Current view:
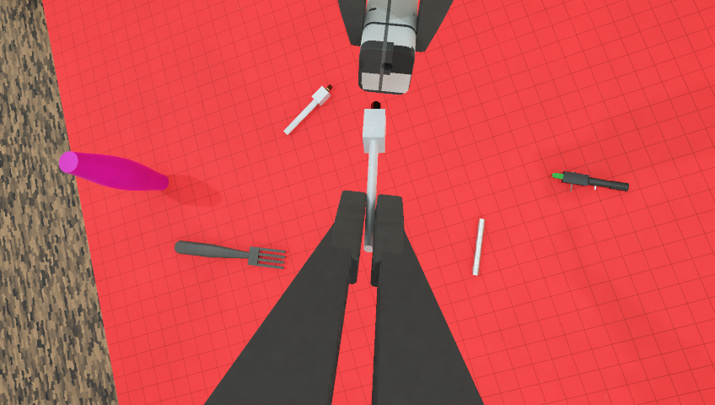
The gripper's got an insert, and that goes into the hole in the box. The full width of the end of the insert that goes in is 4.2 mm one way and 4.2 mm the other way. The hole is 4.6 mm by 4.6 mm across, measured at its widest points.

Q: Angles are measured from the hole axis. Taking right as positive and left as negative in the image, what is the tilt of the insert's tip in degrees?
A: -3°

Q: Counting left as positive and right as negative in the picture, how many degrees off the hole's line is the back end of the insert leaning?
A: -3°

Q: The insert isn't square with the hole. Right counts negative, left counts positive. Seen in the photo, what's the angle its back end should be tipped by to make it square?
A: 3°

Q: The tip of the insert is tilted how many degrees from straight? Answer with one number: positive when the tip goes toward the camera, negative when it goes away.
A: -2°

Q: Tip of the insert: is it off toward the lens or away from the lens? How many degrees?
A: Away from the lens, 2°

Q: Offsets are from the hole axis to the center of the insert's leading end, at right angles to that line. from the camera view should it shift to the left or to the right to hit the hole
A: to the right

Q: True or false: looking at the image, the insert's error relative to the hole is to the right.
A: False

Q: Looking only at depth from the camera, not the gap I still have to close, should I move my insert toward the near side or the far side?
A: Toward the near side.

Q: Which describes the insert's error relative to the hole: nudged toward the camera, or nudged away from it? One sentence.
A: It's nudged away from the camera.
